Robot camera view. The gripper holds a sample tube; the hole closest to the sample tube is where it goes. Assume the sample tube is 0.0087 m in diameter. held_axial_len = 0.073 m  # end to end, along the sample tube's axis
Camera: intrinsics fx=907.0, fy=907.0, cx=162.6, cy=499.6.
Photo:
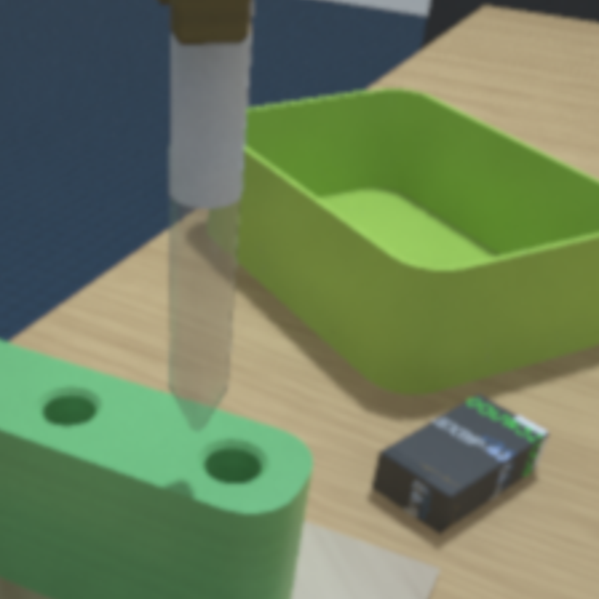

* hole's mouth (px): [233, 461]
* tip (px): [196, 426]
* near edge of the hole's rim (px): [232, 479]
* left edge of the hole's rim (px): [204, 459]
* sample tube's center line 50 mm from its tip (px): [209, 78]
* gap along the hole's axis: 7.5 mm
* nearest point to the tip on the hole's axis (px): [236, 422]
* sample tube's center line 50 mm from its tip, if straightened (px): [213, 77]
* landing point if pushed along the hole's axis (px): [195, 465]
